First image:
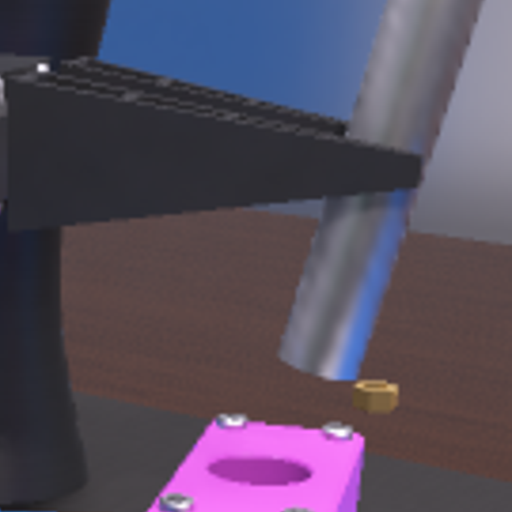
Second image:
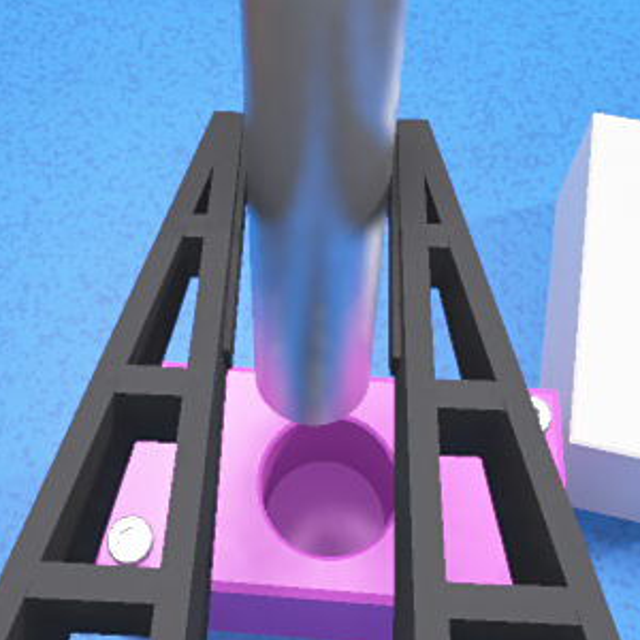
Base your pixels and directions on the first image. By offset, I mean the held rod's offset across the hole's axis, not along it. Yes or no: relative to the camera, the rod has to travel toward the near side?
Yes

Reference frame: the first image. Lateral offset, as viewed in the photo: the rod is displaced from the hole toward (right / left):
Right

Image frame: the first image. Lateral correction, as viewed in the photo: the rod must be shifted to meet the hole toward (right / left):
Left

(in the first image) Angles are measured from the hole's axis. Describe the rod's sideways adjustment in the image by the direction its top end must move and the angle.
Left, 12°

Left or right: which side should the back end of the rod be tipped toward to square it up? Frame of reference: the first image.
Left
